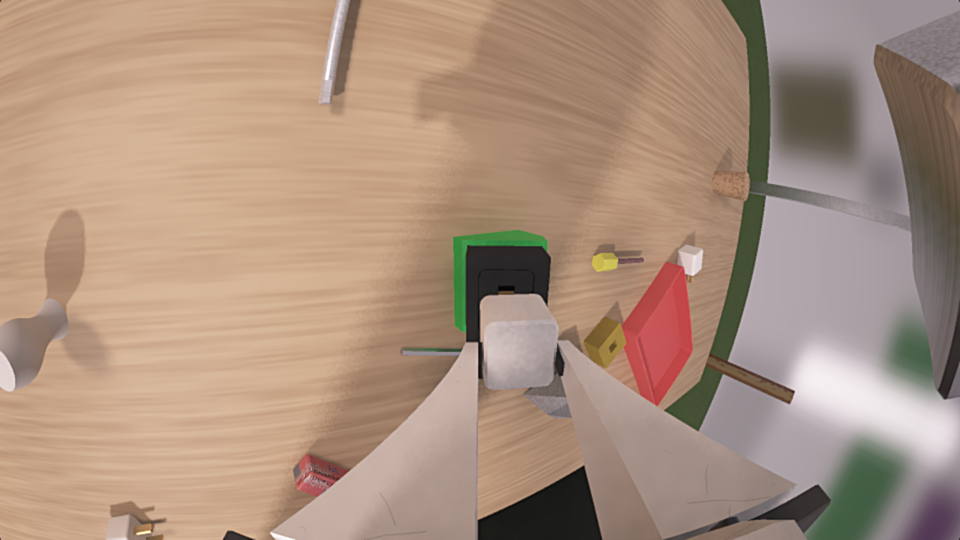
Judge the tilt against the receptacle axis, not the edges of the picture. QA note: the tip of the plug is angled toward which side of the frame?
Left
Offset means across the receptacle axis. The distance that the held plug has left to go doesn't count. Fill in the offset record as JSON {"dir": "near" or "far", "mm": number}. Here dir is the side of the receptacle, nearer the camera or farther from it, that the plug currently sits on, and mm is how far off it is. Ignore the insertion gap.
{"dir": "near", "mm": 2.0}
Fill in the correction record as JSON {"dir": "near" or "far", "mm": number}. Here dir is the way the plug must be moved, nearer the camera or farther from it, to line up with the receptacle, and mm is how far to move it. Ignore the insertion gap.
{"dir": "far", "mm": 2.0}
